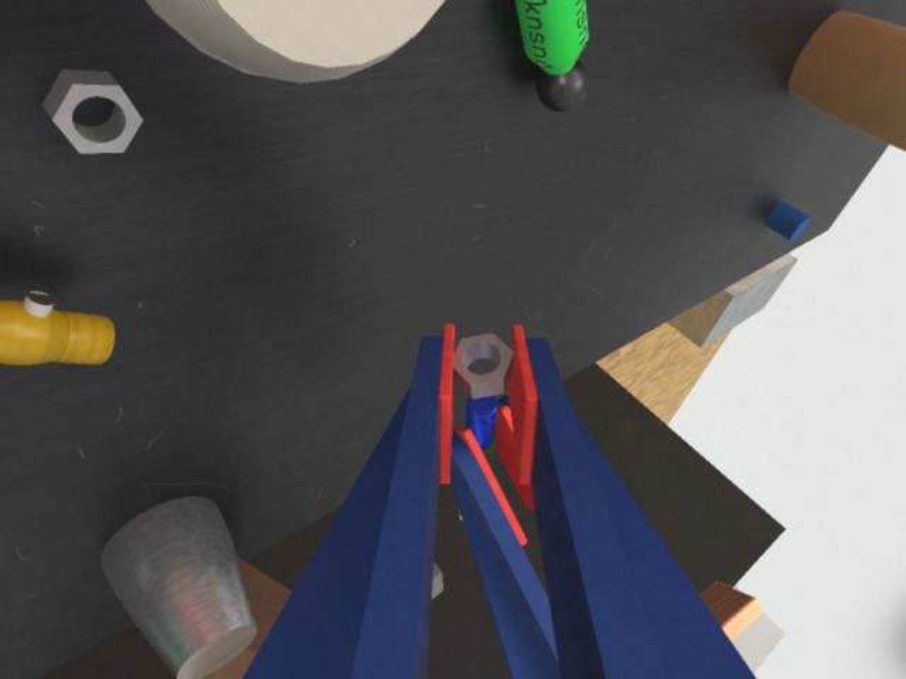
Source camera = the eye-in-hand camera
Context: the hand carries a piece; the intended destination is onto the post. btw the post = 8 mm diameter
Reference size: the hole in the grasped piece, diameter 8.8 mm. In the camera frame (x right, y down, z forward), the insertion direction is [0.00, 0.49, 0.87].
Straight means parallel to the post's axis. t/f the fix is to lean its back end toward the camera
true

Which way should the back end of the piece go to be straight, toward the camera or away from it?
Toward the camera, by 5°.

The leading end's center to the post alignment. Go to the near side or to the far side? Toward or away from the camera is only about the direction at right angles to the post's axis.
near side

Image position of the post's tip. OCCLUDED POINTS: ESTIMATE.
[482, 402]

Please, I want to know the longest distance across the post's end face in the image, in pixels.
31

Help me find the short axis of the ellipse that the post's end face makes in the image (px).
28

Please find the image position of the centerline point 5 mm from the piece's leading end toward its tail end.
[482, 362]

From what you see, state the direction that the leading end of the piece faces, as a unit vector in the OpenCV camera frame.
[0.10, 0.58, 0.81]

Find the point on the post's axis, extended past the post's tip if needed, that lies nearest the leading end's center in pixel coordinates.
[483, 386]
